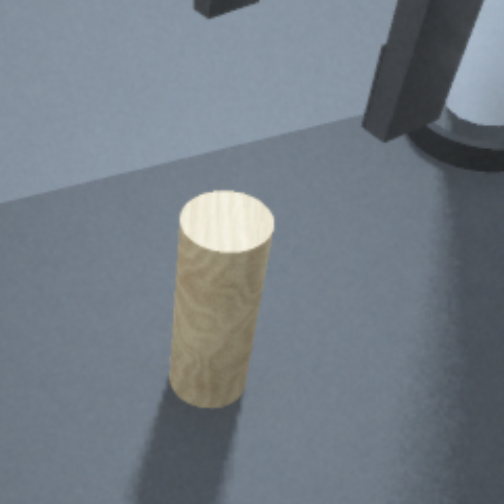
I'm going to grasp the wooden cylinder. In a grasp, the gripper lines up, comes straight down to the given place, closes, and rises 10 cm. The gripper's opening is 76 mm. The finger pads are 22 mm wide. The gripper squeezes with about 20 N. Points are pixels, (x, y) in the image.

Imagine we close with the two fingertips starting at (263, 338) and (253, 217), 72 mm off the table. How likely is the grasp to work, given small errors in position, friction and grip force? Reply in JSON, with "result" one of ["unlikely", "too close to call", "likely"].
{"result": "too close to call"}
